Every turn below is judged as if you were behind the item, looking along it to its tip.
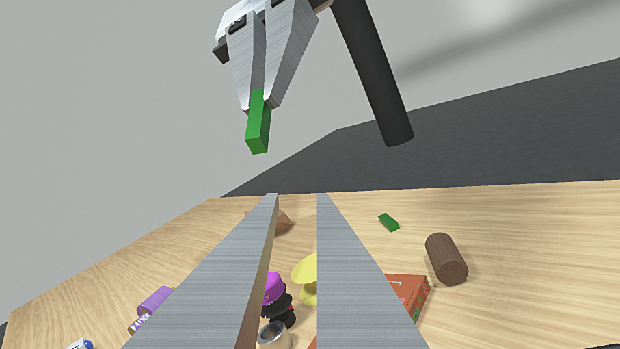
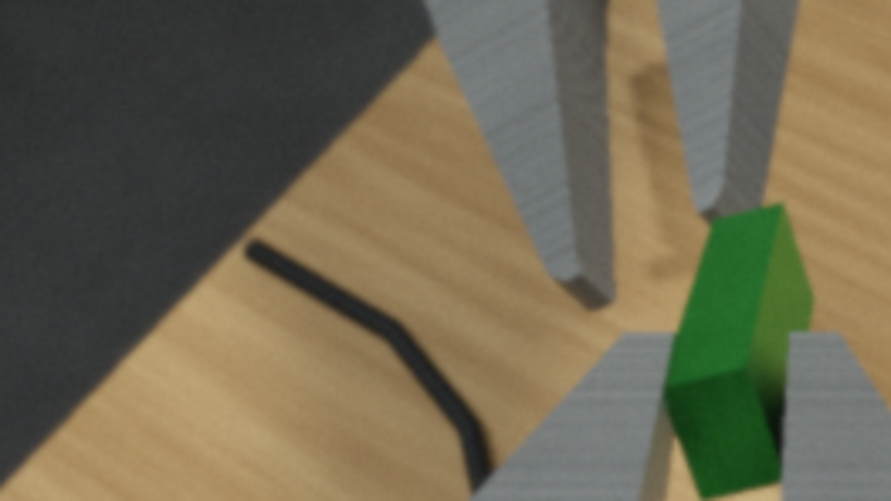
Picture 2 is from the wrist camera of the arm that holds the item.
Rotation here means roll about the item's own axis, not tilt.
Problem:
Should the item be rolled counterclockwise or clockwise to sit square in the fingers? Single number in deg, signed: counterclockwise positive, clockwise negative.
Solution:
-17
